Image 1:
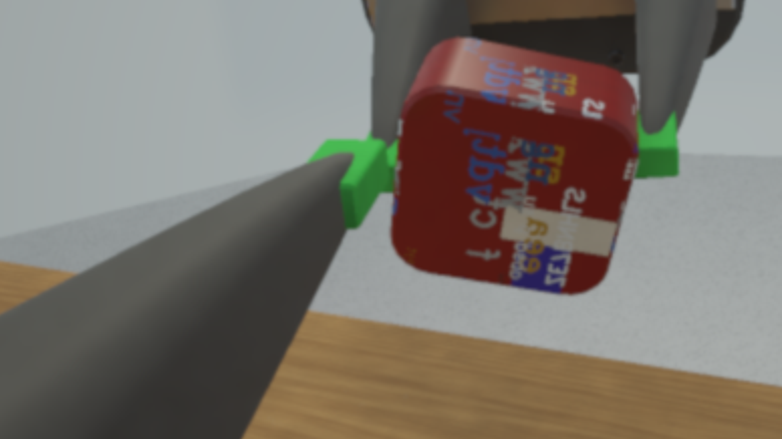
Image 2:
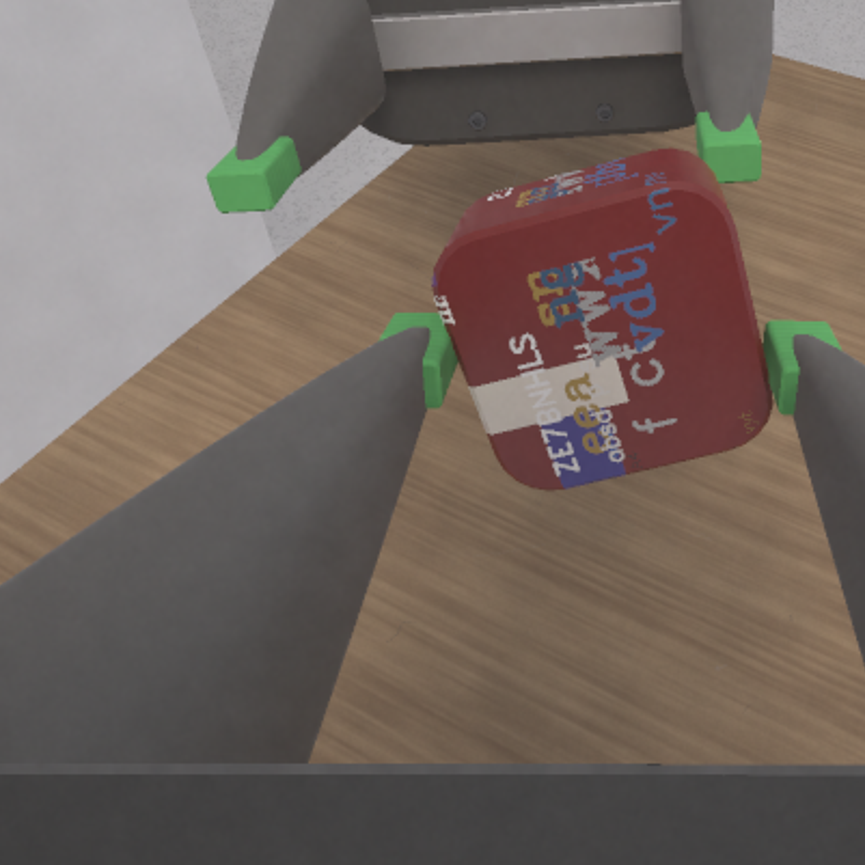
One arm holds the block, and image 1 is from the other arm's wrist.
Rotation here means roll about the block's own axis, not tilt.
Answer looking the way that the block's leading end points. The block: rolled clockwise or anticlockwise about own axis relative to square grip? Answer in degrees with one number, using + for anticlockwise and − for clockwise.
16

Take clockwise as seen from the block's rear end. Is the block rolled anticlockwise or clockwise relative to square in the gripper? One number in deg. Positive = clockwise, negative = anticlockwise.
-16

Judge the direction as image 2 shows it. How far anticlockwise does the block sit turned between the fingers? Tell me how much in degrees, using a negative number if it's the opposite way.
16

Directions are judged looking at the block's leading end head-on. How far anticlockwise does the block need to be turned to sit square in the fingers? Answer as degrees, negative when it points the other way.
16
